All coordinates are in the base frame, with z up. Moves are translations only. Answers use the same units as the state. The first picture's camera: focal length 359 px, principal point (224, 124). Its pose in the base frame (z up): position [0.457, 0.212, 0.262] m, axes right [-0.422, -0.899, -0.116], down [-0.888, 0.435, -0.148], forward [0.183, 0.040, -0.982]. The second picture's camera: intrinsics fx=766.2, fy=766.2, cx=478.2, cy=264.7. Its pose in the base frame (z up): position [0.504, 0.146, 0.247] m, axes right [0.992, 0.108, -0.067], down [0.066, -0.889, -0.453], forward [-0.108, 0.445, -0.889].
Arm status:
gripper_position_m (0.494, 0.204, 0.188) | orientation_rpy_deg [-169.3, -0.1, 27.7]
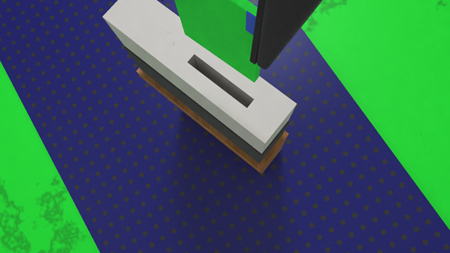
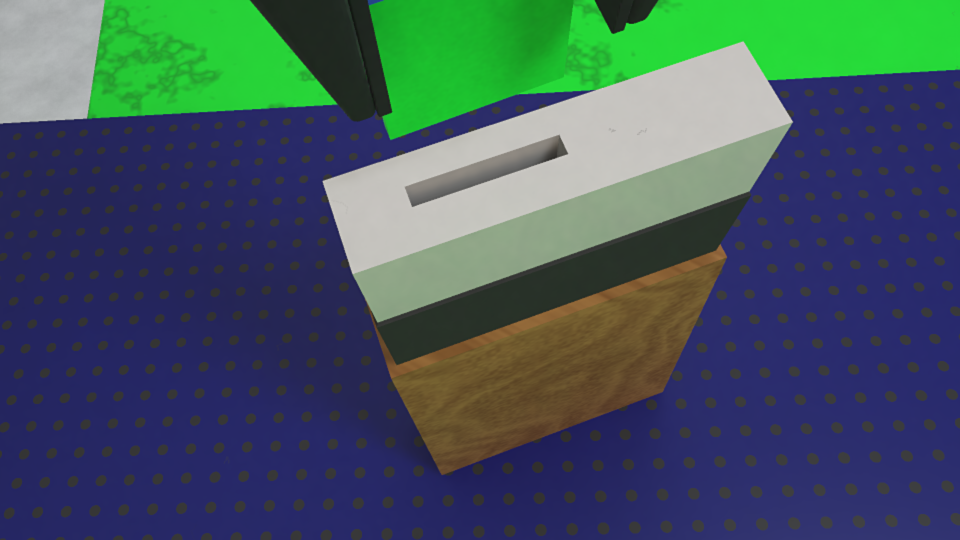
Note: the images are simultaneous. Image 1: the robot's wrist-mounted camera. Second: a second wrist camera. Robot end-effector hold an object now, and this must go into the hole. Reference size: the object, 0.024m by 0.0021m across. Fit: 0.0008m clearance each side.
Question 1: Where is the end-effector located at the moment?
(0.494, 0.204, 0.188)

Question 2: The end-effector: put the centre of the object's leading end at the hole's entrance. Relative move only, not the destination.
(0.000, 0.003, -0.020)

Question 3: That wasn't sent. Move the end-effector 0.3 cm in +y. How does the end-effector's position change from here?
(0.000, 0.003, 0.000)
